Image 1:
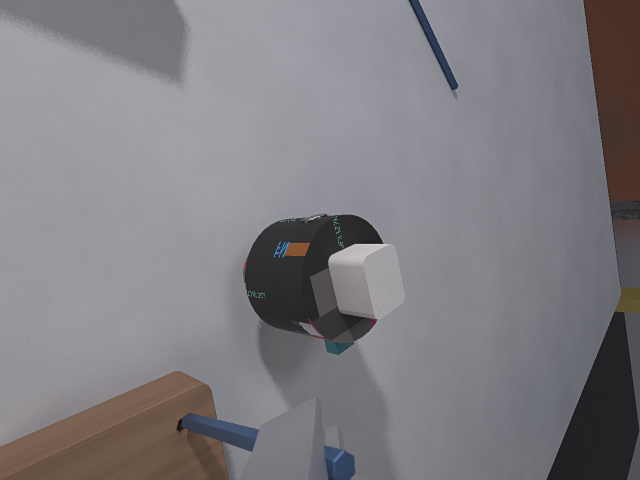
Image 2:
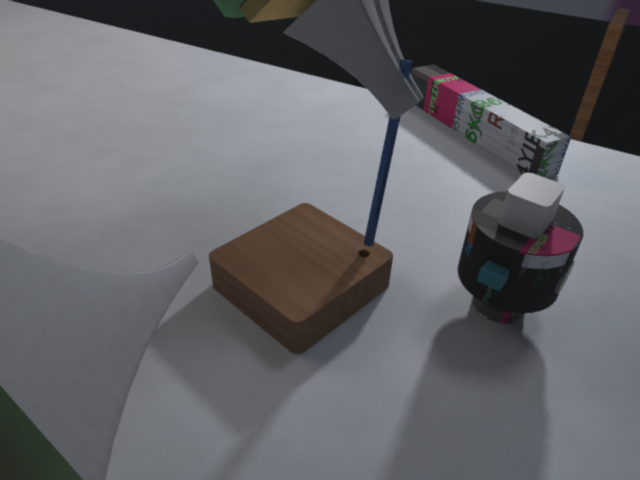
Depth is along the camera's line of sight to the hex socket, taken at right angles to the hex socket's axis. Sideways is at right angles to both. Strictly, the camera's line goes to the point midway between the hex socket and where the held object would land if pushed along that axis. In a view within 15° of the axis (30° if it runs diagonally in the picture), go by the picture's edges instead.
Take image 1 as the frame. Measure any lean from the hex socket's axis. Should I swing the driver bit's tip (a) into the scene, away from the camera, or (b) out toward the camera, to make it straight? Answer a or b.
b
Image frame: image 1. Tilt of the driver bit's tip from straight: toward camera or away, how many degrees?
Away, 16°
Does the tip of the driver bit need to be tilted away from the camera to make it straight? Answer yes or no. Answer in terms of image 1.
no
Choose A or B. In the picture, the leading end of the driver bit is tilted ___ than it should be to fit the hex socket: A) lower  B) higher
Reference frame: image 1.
A
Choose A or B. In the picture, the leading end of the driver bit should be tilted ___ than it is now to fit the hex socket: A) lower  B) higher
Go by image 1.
B
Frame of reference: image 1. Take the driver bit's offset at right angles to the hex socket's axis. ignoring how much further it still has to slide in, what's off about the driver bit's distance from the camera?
it's too close
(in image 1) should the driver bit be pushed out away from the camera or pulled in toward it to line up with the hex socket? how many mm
pushed out away from the camera, 2.3 mm
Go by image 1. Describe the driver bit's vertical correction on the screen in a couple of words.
Move it down
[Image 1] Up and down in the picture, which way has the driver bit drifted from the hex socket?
Up
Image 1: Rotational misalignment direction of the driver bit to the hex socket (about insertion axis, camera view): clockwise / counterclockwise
counterclockwise
